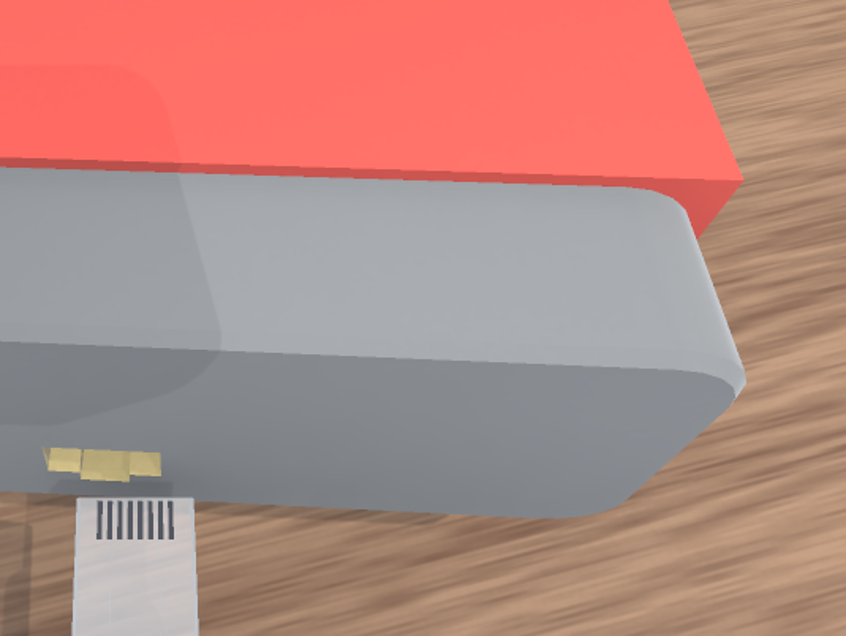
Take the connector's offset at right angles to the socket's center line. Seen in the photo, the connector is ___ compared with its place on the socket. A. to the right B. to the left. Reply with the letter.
A

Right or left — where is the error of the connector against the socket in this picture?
Right

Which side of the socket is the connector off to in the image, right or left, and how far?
Right, 3.6 mm

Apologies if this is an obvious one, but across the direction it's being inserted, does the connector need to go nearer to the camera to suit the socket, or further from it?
nearer

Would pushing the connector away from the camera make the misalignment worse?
Yes

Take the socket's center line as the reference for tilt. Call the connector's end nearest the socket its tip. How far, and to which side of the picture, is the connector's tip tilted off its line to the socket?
3° to the left

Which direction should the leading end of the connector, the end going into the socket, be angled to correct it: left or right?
right
